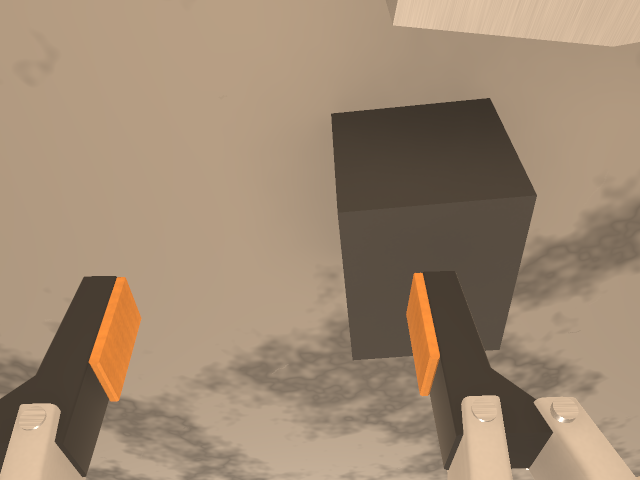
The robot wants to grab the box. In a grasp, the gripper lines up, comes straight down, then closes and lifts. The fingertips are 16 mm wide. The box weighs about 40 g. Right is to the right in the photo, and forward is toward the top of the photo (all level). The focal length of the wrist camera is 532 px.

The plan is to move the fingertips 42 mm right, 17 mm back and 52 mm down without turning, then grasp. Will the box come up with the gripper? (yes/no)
yes

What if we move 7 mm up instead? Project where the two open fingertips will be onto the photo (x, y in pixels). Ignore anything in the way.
(128, 319) and (413, 314)

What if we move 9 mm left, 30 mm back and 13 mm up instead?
(116, 405) and (369, 401)
